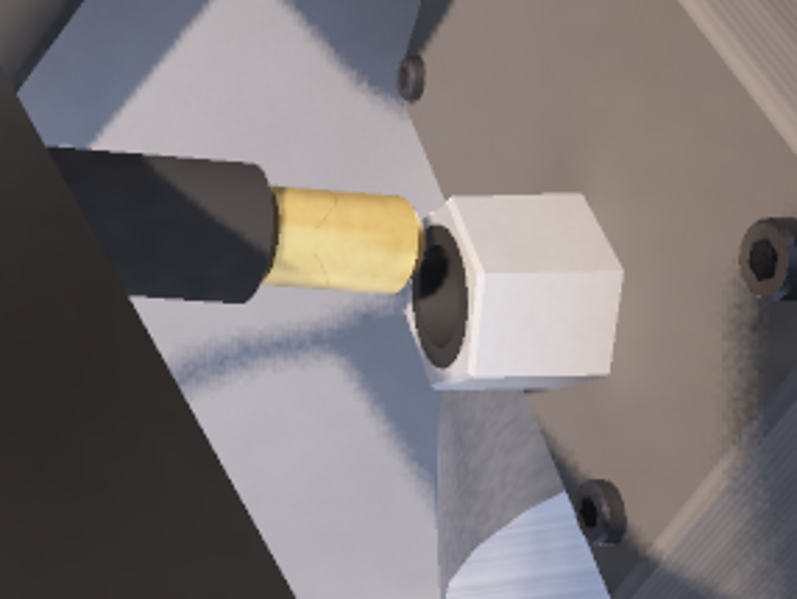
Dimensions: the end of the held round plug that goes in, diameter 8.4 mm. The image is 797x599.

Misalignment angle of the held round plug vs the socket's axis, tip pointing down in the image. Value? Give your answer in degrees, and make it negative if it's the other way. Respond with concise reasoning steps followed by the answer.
Tip at (406, 246)
20 mm back along its center line: (174, 228)
If it were straight, that would be at (166, 252)
The difference has a component of 22.8 px up in the image
At about 11.86 px/mm, that's 22.8 / 11.86 = 1.9 mm
Its rear end leans asin(1.9 / 20) = 5° that way, so its tip points down in the image
So: 5

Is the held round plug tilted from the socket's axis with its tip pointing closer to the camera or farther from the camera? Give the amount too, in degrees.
9 deg farther

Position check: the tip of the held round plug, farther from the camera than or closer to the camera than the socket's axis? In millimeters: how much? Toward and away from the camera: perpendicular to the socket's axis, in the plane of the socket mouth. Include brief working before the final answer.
Tip at (406, 246), socket at (438, 296)
Gap along the axis ≈ 2.0 mm
Pushed straight in, it lands at (431, 245)
Its miss has a component of 5.1 px farther from the camera
Scale that way ≈ 4.55 px/mm
Offset = 5.1 / 4.55 = 1.1 mm
So: 1.1 mm farther
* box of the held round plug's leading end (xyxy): [389, 211, 424, 280]
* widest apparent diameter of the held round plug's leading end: 69 px
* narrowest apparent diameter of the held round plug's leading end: 35 px
